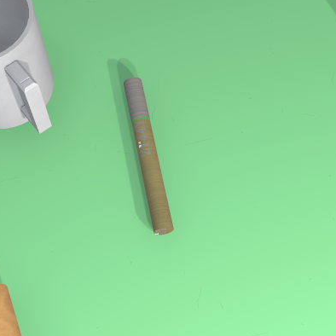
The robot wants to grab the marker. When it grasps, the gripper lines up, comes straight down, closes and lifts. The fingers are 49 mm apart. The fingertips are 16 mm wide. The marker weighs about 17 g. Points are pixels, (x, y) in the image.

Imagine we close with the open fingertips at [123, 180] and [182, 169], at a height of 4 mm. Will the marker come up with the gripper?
Yes
